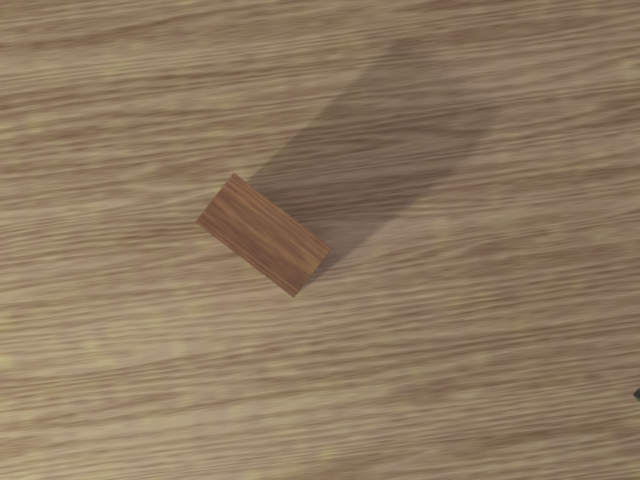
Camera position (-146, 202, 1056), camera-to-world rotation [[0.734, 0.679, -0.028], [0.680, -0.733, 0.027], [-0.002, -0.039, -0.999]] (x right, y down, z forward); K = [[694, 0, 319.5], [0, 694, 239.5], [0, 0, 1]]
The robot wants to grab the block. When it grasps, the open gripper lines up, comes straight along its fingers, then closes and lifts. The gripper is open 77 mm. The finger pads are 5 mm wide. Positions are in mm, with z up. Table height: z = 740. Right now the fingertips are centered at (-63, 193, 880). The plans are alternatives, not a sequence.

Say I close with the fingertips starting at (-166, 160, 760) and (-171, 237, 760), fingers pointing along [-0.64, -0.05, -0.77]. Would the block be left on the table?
No.

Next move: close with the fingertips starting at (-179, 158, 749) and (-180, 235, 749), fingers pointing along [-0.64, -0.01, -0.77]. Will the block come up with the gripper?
Yes

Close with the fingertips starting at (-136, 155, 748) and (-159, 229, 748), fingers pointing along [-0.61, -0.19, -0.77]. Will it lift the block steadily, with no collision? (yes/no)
no

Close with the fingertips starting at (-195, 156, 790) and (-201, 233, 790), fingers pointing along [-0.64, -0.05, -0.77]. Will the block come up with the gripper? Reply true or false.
false

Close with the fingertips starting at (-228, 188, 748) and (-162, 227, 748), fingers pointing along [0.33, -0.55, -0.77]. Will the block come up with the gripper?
No.

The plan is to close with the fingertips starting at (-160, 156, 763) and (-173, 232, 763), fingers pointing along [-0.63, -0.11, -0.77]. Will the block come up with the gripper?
Yes.

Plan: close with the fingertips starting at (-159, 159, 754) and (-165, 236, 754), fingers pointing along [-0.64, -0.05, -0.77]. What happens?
It's held firmly, and lifts cleanly.

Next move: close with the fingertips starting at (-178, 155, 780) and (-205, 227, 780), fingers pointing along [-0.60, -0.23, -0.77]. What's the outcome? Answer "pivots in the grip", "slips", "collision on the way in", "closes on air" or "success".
closes on air

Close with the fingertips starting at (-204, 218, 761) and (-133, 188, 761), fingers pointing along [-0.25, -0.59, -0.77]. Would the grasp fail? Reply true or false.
true

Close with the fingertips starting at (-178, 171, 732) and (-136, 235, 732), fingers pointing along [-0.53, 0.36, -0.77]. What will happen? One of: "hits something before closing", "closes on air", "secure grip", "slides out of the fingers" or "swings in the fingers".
hits something before closing

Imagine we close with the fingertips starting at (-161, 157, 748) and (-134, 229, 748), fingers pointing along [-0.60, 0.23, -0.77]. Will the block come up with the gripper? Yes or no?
No
